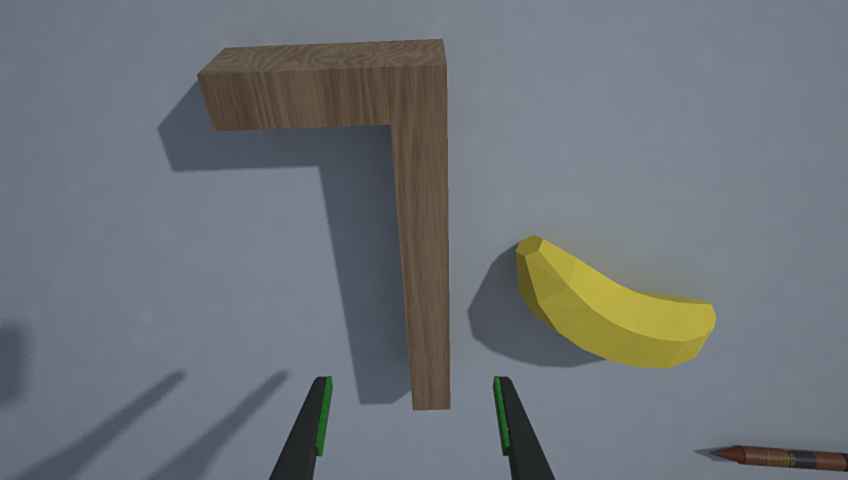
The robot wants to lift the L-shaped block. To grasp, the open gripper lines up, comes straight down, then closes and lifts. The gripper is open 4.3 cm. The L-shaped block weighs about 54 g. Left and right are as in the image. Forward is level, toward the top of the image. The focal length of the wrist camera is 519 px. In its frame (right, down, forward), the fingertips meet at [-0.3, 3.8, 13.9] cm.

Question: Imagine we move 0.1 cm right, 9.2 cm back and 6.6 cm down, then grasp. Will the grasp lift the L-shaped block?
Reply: No.

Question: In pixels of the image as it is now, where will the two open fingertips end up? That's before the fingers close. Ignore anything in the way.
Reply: [373, 394] and [463, 394]
